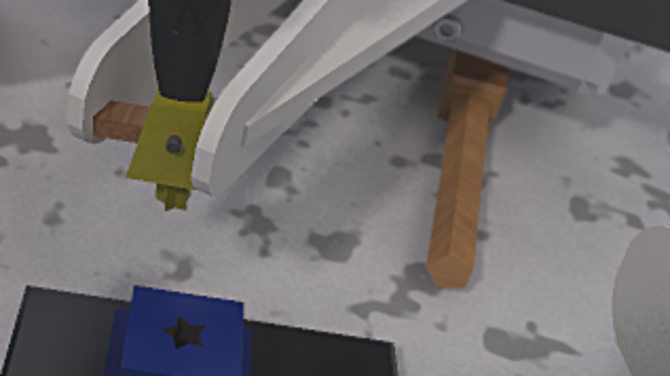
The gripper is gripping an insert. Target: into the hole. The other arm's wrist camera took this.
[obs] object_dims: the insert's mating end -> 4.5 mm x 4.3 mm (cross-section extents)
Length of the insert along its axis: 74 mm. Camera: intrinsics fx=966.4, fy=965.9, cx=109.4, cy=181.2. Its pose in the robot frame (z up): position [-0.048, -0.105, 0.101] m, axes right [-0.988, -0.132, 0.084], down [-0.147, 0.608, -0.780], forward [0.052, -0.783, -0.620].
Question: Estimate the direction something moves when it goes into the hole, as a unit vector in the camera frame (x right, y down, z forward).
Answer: [-0.08, 0.78, 0.62]

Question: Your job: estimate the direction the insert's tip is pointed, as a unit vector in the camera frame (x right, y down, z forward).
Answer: [-0.02, 0.77, 0.64]

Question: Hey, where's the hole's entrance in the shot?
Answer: (185, 333)

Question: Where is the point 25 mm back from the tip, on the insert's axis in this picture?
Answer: (187, 29)

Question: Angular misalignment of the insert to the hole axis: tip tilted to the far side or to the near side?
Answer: Far side

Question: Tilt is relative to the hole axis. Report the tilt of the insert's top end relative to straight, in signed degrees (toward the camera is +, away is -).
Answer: +2°

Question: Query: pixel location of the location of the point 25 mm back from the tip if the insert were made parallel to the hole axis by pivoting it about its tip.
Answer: (202, 27)

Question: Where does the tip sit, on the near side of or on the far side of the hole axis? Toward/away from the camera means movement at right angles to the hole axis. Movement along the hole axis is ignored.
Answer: Far side

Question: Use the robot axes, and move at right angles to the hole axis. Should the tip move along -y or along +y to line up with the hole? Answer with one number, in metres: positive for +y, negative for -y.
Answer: +0.015

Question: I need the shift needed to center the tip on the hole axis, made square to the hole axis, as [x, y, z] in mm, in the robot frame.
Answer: [-3.5, 14.6, 0.0]

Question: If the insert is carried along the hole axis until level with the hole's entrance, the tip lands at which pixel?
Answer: (166, 247)

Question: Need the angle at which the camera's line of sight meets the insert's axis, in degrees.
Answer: 49°

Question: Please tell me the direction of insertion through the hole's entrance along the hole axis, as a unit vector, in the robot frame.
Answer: [0.00, 0.00, -1.00]

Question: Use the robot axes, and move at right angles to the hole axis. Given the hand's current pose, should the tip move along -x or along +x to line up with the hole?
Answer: -x

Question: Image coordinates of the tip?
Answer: (173, 201)

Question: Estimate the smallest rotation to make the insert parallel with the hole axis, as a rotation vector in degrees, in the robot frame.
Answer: [2, -4, 0]

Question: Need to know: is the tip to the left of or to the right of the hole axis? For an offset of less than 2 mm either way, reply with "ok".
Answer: Left

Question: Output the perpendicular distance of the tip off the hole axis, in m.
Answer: 0.015 m
